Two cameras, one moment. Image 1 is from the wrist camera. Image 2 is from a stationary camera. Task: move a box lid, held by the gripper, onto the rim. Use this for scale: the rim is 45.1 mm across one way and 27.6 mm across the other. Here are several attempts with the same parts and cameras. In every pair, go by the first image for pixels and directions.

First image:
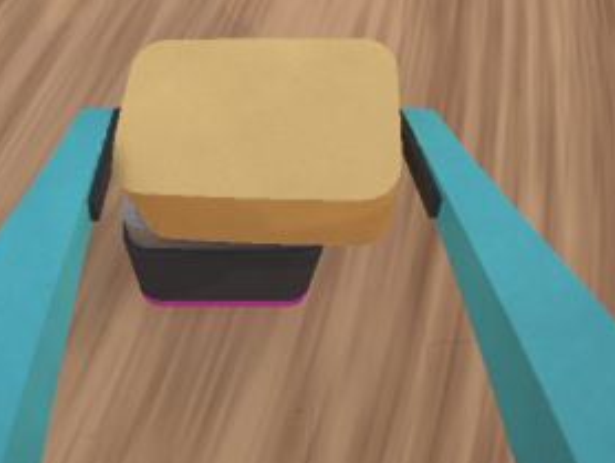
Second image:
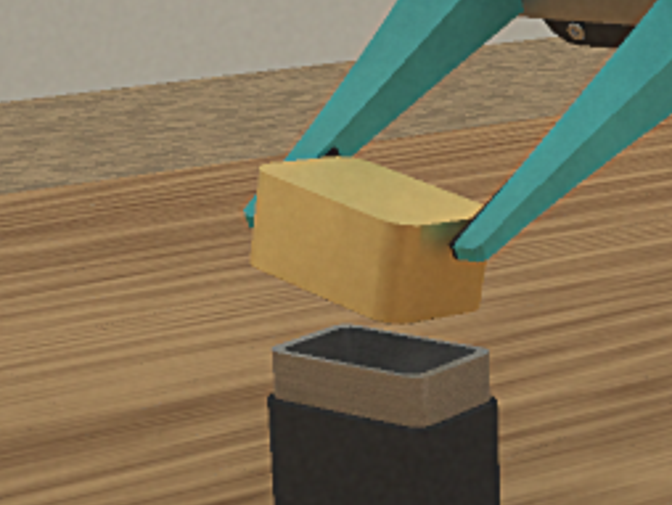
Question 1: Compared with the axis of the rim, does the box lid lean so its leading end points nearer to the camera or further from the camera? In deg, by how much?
Further, 4.1 deg
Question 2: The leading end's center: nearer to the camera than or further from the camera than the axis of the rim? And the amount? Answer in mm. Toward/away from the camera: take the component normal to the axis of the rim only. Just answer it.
Nearer, 5.4 mm
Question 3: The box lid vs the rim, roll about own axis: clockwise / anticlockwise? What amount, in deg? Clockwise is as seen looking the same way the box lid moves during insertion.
Clockwise, 6.4 deg
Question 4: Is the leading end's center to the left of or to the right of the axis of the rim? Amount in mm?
Right, 9.3 mm
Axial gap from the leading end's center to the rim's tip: 12.6 mm

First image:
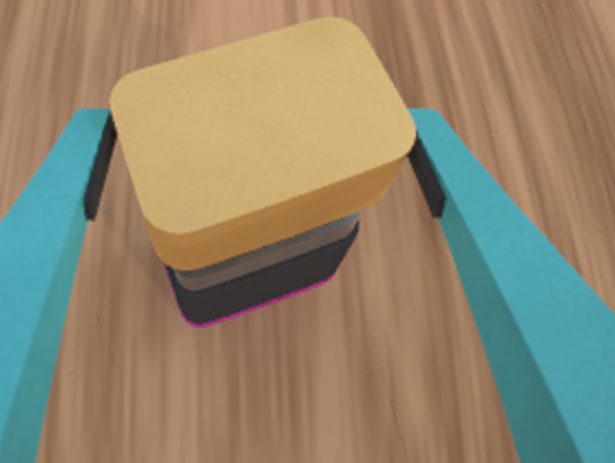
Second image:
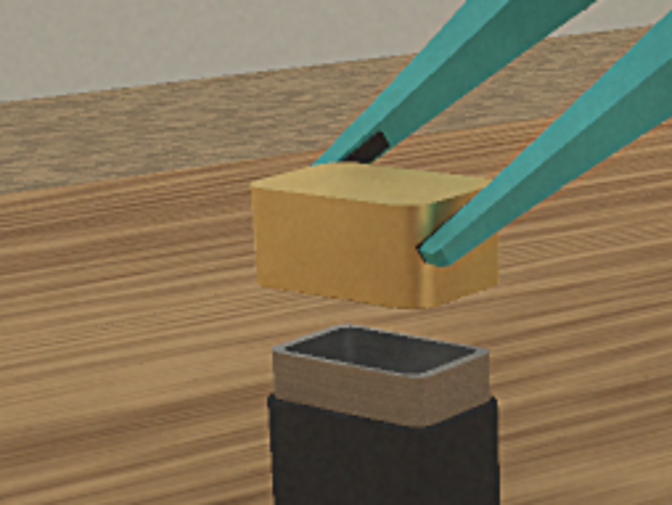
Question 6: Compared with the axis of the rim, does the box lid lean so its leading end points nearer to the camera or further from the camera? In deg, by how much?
Nearer, 0.2 deg
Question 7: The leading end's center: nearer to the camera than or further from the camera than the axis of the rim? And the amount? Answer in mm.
0.0 mm
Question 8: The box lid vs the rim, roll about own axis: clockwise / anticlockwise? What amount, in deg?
0.0 deg
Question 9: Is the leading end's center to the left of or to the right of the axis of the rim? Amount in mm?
Left, 0.1 mm
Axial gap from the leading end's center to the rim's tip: 15.6 mm

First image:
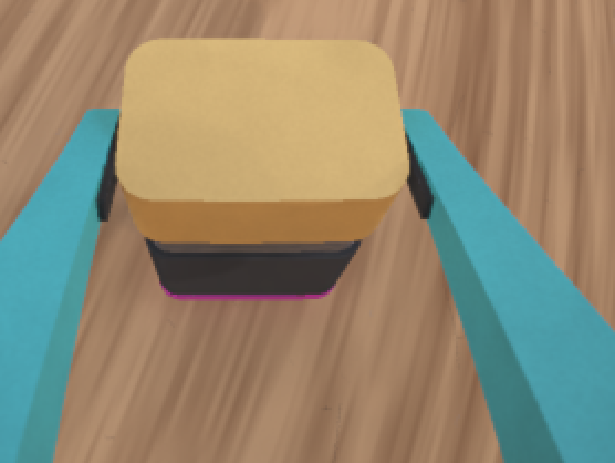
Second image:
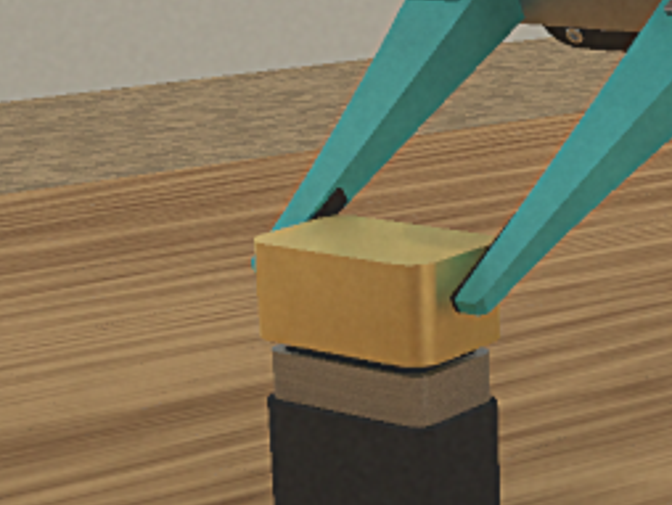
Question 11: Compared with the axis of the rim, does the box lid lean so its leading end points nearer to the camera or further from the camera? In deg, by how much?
0.0 deg
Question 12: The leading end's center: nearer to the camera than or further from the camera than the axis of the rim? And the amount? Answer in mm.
0.0 mm
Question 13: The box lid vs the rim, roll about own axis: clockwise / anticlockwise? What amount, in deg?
0.0 deg
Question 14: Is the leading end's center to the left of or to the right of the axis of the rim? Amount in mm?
0.0 mm
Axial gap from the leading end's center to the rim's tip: 3.0 mm
